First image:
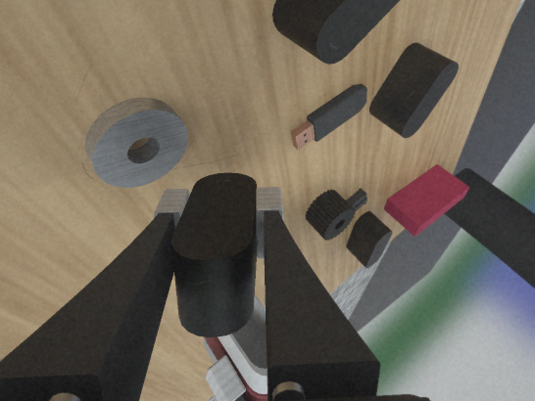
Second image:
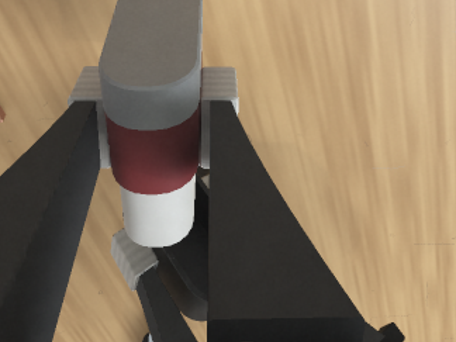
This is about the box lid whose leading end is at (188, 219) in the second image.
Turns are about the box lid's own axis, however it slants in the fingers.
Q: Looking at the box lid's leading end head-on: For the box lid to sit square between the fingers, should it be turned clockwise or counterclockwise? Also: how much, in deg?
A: Clockwise, 2 deg

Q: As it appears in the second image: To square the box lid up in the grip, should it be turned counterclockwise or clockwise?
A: Clockwise

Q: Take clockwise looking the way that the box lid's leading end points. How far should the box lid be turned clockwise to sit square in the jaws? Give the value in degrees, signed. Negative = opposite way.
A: -2

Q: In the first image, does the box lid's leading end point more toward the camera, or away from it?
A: Away

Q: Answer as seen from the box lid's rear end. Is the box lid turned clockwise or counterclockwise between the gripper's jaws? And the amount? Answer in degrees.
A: Clockwise, 2 deg
